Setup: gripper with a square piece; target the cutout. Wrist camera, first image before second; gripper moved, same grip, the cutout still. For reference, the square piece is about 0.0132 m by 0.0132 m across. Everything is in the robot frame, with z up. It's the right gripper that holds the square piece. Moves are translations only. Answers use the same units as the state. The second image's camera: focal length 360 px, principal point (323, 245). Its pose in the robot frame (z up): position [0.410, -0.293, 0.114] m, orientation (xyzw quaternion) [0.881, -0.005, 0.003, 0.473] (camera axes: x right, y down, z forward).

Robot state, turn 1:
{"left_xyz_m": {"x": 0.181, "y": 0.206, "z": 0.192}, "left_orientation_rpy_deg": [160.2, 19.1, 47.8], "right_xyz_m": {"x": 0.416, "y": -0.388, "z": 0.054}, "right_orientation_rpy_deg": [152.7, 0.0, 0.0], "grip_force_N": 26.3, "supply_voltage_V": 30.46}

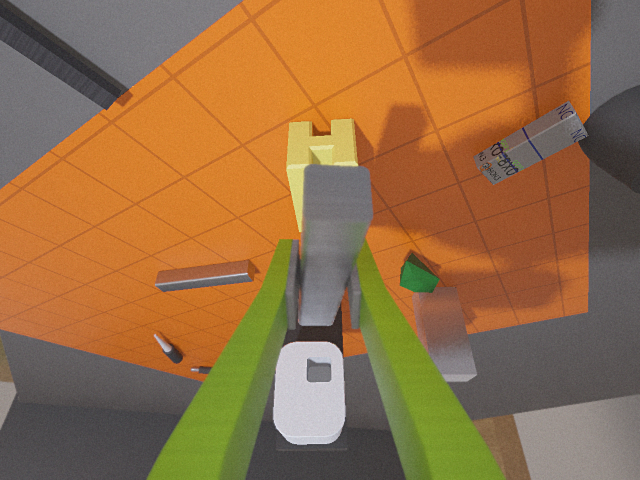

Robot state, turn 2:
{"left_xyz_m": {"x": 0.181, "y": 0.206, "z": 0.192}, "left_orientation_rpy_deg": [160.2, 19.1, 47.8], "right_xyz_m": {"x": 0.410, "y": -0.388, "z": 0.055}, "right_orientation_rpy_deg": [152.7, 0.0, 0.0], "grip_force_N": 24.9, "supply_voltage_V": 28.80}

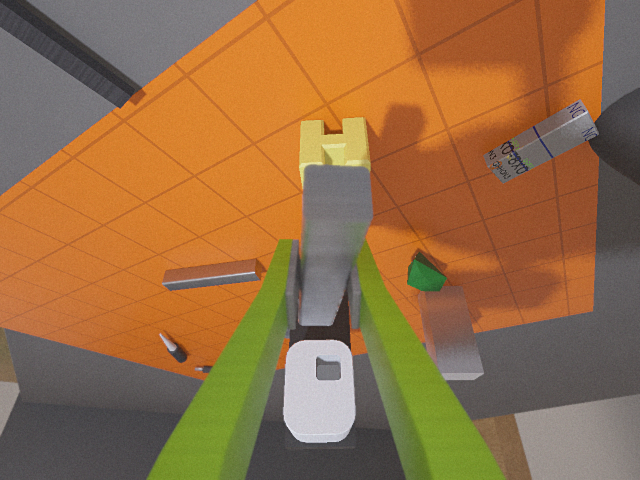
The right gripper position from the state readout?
{"x": 0.410, "y": -0.388, "z": 0.055}

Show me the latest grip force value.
24.9 N

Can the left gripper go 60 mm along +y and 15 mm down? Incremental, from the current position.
{"x": 0.000, "y": 0.060, "z": -0.015}
